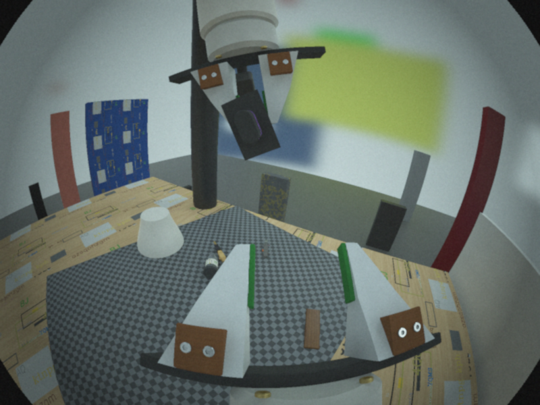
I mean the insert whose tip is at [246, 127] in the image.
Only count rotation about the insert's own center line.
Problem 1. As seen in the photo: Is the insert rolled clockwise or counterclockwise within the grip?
counterclockwise
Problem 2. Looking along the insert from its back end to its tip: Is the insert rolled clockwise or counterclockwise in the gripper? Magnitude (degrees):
clockwise, 13°
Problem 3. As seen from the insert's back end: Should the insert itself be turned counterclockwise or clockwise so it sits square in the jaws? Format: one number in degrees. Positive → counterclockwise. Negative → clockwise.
13
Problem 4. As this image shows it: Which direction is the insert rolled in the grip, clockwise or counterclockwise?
counterclockwise
